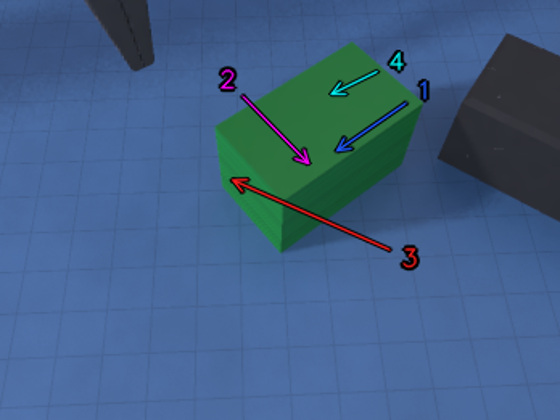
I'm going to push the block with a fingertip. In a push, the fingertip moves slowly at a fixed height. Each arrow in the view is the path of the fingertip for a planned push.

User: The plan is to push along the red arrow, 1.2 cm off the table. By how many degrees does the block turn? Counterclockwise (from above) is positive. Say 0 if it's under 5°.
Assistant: -45

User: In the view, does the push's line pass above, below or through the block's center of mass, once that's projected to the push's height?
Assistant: Below it

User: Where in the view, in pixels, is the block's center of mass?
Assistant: (316, 147)

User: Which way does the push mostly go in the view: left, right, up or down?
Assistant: left
